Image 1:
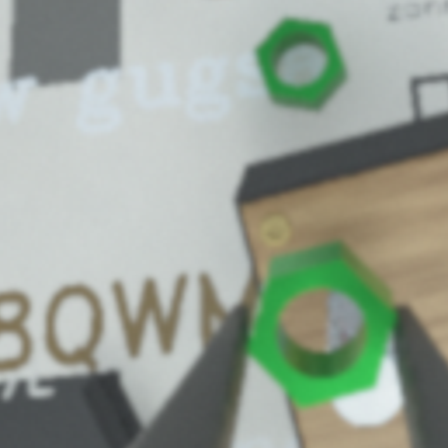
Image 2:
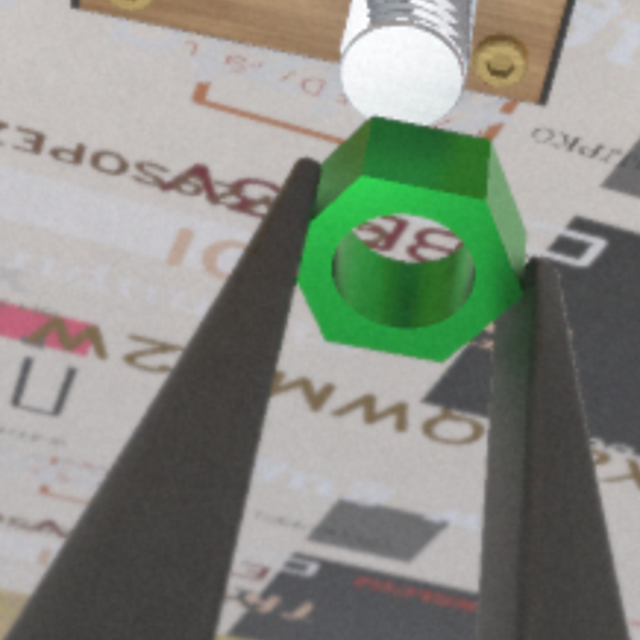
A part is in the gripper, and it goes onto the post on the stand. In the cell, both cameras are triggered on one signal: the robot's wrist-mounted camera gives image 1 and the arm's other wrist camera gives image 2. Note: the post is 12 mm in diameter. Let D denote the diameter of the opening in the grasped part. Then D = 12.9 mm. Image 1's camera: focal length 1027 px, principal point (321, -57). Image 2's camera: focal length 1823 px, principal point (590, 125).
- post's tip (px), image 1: (367, 389)
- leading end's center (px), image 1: (321, 308)
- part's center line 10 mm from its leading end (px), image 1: (321, 333)
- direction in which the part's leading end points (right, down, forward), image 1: [0.00, 0.00, 1.00]
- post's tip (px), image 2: (401, 78)
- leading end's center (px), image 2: (412, 207)
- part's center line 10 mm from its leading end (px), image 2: (403, 271)
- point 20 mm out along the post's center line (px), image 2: (380, 205)
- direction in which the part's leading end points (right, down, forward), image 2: [0.00, -0.54, 0.84]
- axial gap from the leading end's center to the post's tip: 0.2 mm
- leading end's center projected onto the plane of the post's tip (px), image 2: (412, 206)
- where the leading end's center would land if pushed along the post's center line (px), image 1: (321, 308)

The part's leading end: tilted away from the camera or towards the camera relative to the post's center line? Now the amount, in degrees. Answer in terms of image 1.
0 degrees

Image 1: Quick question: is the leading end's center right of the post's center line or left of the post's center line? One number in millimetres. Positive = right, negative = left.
-6.3

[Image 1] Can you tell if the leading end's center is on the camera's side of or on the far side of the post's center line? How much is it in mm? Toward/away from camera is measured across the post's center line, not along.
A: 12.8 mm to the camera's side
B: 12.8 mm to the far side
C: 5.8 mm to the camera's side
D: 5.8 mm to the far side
A

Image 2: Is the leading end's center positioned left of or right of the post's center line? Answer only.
right
